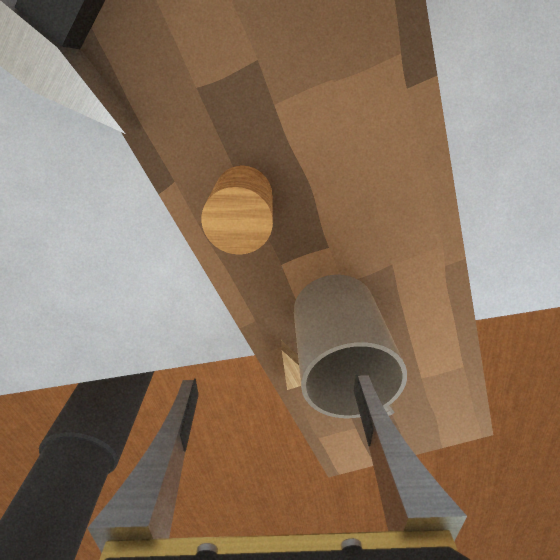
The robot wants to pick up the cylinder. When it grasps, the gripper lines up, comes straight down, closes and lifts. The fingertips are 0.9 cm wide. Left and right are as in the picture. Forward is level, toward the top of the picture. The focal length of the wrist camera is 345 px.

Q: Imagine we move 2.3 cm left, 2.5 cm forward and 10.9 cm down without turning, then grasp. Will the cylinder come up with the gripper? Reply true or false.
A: false
